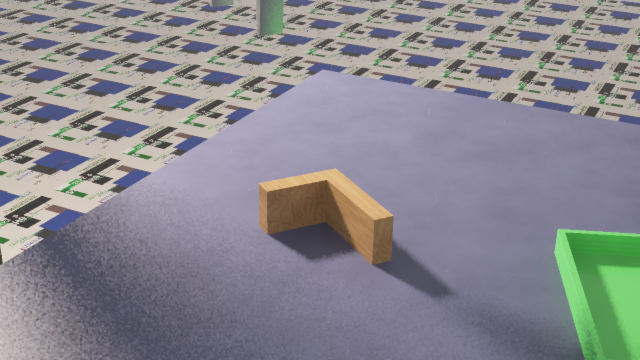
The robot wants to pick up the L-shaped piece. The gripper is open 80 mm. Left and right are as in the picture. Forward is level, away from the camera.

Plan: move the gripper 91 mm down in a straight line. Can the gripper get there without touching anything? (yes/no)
yes
